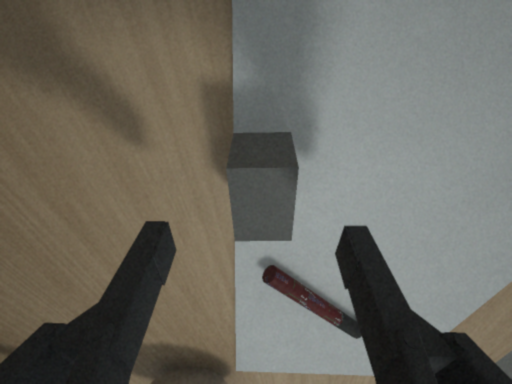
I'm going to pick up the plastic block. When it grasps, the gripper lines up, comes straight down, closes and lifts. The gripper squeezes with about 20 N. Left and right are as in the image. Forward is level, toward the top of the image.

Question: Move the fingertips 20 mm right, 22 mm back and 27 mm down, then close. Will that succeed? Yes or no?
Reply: No

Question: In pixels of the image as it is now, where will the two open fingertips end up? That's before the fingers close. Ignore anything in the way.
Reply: (223, 227) and (353, 230)

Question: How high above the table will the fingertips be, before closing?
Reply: 19 mm
